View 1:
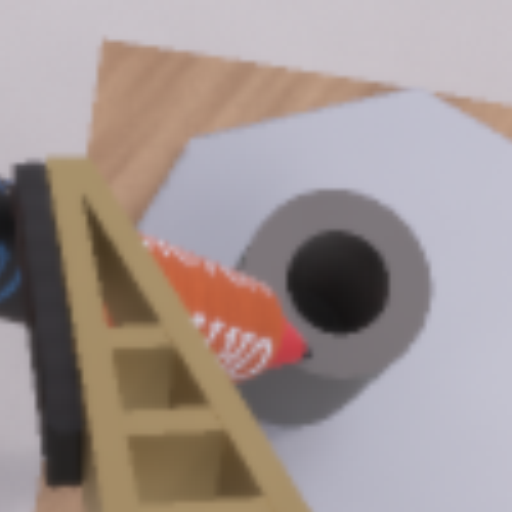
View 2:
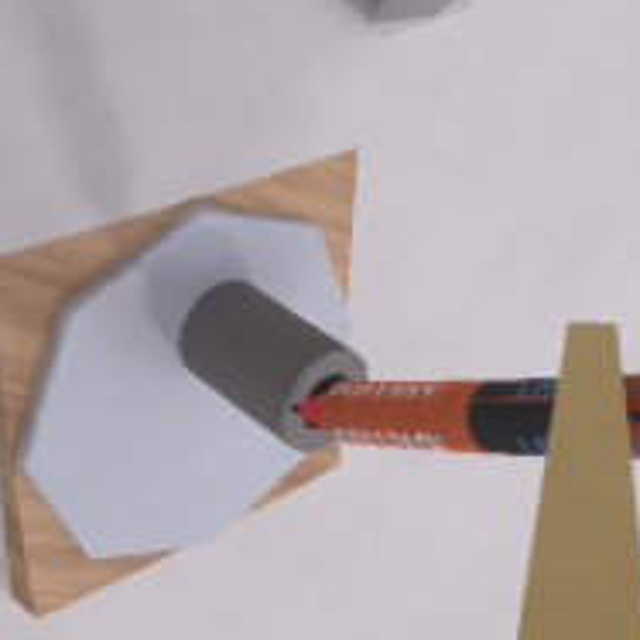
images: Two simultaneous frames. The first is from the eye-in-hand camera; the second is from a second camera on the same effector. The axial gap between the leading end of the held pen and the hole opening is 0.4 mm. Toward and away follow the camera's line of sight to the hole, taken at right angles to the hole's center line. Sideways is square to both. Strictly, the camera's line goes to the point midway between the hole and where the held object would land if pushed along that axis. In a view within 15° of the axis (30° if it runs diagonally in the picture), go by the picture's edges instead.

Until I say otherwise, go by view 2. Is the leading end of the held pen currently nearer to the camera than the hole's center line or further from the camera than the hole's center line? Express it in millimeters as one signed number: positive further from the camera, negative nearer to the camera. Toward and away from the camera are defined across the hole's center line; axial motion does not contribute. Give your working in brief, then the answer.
View 2: leading end at (293, 409), hole at (326, 401)
View 1: leading end at (308, 353), hole at (338, 282)
Let g be the gap along the axis, d the offset away from view 2's camera, and s the offset downward in view 2
s ≈ 4.1 mm
In view 2 it looks -3.6 mm out along the axis: 0.83 g + 0.56 d - 0.01 s = -3.6
In view 1 it looks -7.3 mm out along the axis: 0.34 g + 0.91 d - 0.24 s = -7.3
Solving: g = 0.5 mm, d = -7.1 mm
So: -7.1
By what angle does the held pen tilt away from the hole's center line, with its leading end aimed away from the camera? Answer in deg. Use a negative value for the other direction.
31
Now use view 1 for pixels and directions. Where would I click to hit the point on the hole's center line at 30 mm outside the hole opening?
(413, 189)
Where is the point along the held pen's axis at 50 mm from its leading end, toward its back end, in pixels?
(57, 268)
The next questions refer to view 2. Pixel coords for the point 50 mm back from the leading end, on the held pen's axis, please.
(484, 416)
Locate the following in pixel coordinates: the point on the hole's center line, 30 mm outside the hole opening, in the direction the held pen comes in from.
(469, 492)
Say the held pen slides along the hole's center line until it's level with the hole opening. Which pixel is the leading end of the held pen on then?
(291, 407)
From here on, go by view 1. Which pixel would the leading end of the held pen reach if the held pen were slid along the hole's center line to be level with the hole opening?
(307, 354)
